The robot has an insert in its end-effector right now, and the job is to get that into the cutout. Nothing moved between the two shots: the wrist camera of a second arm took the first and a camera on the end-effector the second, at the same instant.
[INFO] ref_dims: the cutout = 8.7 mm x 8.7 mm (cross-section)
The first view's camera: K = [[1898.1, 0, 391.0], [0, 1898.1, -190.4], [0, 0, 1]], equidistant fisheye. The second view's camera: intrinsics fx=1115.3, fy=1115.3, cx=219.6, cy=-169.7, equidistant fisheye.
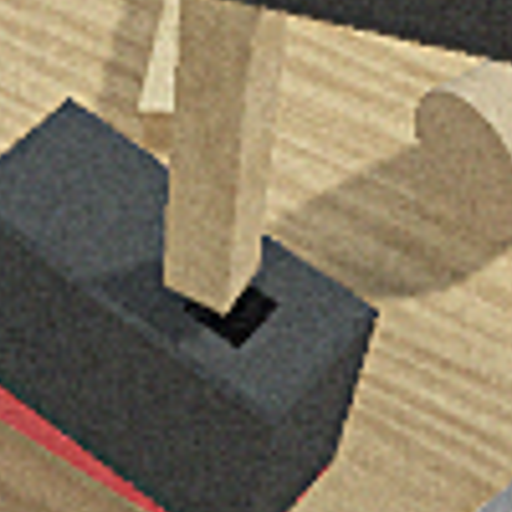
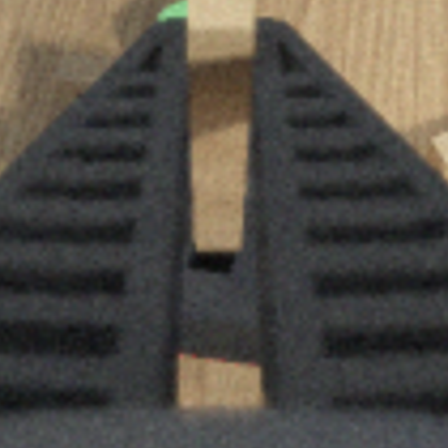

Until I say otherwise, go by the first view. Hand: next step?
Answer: Tilt the insert's rear end 3° to the right, pivoting on its tip. Roll it 9° clockwise, as seen from its rear end. Shift the insert 3.0 mm to the right and 2.2 mm toward the viewer. Then push it straight in.

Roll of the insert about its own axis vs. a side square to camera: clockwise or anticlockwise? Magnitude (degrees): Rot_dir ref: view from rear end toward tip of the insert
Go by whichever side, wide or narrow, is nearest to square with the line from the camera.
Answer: Clockwise, 25°
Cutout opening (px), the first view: (231, 306)
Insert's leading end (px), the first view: (211, 275)
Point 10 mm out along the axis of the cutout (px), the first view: (239, 260)
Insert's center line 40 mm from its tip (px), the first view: (230, 50)
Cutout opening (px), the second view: (212, 251)
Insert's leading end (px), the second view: (218, 229)
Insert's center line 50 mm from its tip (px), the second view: (219, 111)
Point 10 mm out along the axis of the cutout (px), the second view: (212, 235)
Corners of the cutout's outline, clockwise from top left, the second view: (194, 226), (238, 233), (231, 275), (186, 268)
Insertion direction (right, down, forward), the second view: [0.00, 0.62, 0.78]
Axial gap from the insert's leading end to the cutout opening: 2.7 mm
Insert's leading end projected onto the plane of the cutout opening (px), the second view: (218, 233)
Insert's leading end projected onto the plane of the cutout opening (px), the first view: (209, 287)

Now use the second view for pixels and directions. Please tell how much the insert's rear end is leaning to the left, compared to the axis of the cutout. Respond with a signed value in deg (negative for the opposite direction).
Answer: 0
